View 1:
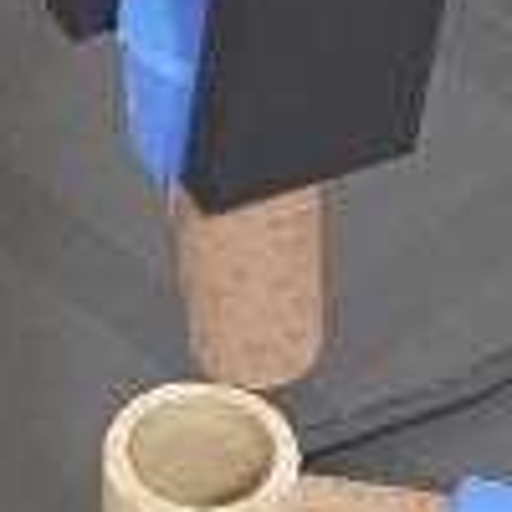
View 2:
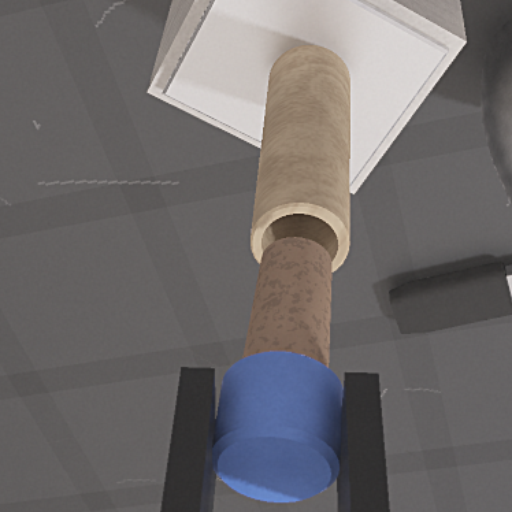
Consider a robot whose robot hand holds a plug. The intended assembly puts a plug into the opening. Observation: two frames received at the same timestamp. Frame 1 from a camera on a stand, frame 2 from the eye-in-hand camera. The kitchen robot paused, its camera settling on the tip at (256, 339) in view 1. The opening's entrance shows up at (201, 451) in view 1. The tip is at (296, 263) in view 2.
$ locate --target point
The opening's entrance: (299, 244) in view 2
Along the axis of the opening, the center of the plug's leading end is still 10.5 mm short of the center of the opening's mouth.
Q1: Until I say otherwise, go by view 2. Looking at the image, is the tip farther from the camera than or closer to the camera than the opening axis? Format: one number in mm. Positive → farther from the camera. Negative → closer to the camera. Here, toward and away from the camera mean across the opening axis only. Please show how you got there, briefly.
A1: View 2: tip at (296, 263), opening at (299, 244)
View 1: tip at (256, 339), opening at (201, 451)
Let g be the gap along the axis, d the offset away from view 2's camera, and s the offset to the right in view 2
s ≈ -0.3 mm
In view 2 it looks 2.7 mm out along the axis: 0.62 g + 0.79 d = 2.7
In view 1 it looks 9.0 mm out along the axis: 0.67 g - 0.39 d - 0.64 s = 9.0
Solving: g = 10.4 mm, d = -4.7 mm
Answer: -4.7

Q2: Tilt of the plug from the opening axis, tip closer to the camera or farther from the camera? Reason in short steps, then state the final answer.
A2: If it were straight, the plug would be seen about 39° from end-on
It's seen about 44° from end-on
Its back end leans 44 - 39 = 5° farther from the camera, so its tip points closer to the camera
Answer: Closer

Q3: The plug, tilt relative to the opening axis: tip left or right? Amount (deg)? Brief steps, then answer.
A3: Tip at (296, 263)
30 mm back along its center line: (278, 426)
If it were straight, that would be at (287, 413)
The difference has a component of 7.7 px left
At about 7.86 px/mm, that's 7.7 / 7.86 = 1.0 mm
Its back end leans asin(1.0 / 30) = 2° that way, so its tip points right
Answer: Right, 2 deg
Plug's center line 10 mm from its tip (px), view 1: (248, 252)
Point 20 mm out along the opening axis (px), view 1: (209, 277)
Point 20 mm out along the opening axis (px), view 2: (294, 331)
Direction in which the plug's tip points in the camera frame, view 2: [0.10, -0.76, 0.65]
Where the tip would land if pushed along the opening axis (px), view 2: (299, 220)
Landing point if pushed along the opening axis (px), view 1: (250, 428)

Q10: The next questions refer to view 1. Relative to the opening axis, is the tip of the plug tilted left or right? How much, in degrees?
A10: Right, 5 deg

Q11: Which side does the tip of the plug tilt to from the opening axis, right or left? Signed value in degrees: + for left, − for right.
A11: -5

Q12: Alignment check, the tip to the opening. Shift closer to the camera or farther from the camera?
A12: Closer
